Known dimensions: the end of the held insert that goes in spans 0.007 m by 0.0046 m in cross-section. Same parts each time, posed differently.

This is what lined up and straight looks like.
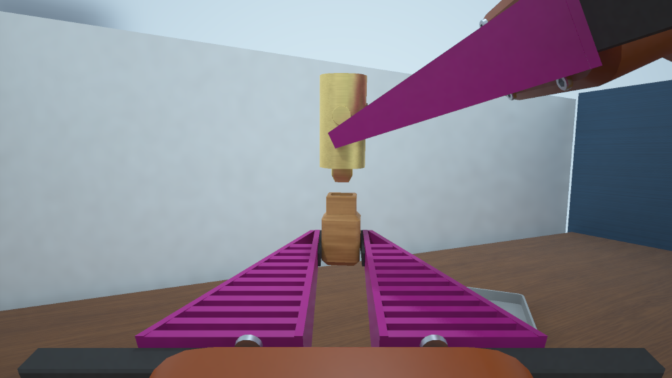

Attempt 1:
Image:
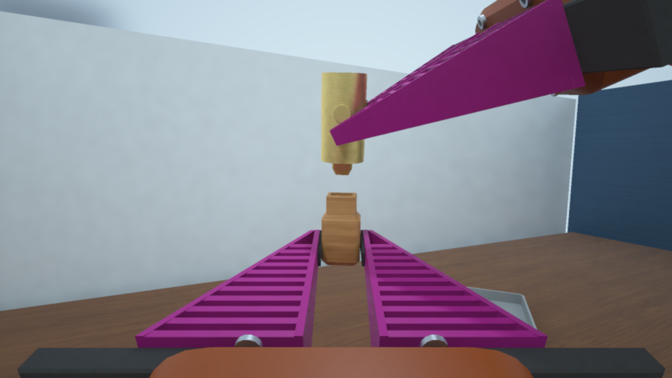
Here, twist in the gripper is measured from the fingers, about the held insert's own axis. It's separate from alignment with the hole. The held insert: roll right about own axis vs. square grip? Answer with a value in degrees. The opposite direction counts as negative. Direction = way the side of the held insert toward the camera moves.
-2

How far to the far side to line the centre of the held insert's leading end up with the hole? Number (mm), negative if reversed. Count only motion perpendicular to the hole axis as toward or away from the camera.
-8

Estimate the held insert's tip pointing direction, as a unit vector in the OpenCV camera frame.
[-0.02, 0.96, 0.27]

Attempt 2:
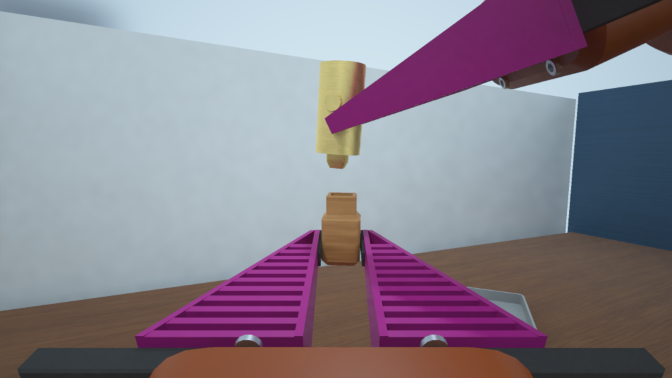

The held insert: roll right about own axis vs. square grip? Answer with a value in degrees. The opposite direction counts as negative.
-17

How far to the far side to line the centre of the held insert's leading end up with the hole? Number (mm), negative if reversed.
-4

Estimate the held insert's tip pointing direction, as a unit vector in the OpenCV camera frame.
[-0.06, 0.98, 0.17]

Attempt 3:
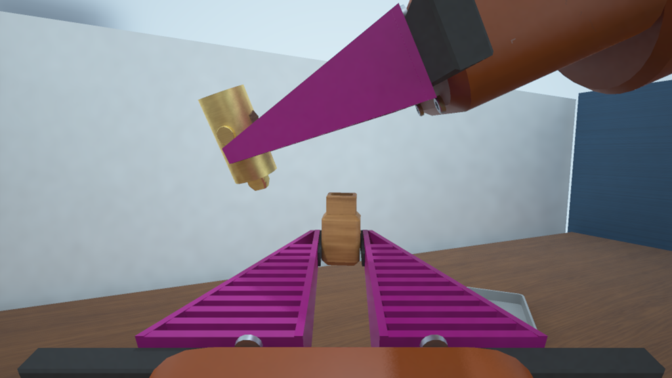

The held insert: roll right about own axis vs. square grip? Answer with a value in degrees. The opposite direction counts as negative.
-13

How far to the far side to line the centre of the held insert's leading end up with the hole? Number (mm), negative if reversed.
-7

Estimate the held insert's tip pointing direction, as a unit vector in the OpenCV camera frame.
[0.31, 0.90, 0.32]
